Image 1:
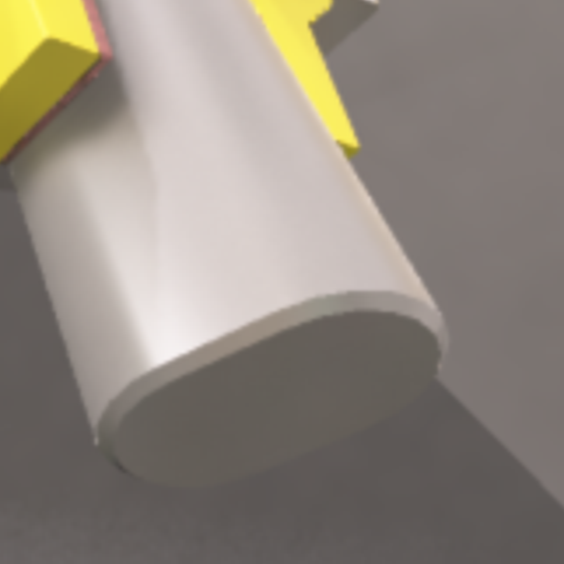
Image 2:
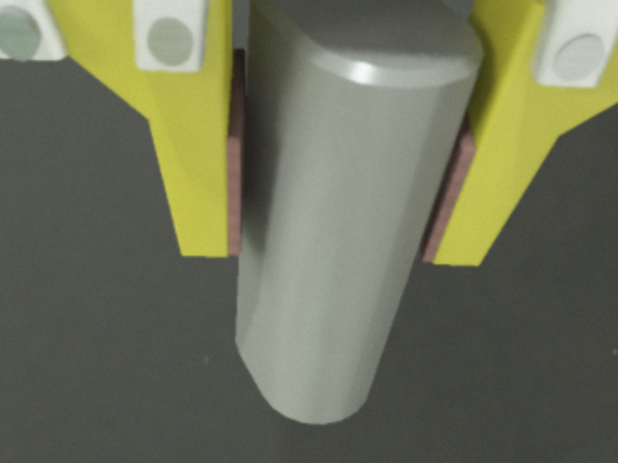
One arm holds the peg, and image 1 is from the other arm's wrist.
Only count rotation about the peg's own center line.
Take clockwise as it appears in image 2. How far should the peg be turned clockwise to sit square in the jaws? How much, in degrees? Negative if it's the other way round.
+25.5
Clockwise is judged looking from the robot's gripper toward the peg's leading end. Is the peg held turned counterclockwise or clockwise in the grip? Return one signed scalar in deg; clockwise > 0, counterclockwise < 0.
-25.5
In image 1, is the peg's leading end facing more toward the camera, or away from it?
Toward
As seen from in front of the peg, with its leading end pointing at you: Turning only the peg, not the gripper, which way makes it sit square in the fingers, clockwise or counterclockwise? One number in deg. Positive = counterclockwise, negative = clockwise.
+25.5
